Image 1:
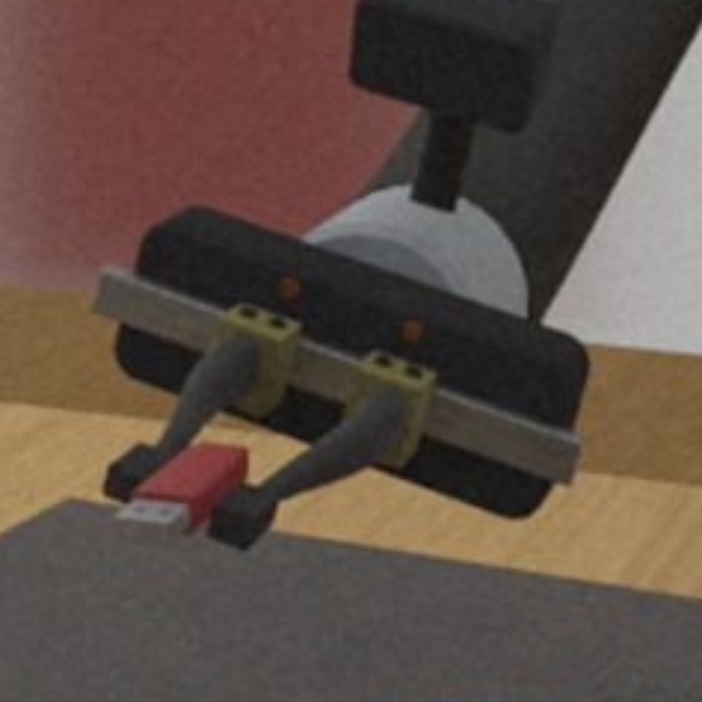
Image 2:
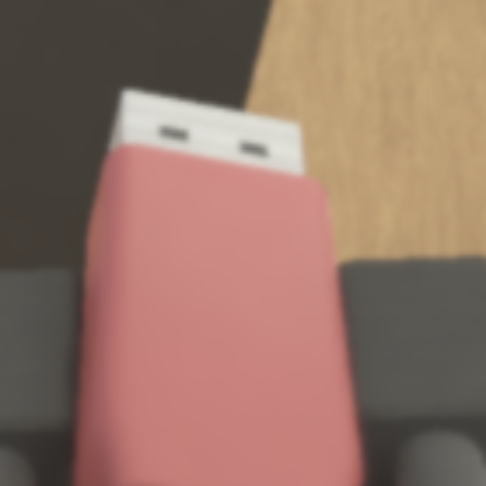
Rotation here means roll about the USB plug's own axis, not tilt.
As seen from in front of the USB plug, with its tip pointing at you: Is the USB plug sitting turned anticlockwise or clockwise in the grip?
Anticlockwise
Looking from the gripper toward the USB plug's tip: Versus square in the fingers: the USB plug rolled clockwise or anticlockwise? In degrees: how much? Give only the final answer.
14° clockwise
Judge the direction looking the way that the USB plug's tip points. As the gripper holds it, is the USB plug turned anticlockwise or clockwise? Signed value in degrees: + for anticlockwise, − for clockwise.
-14
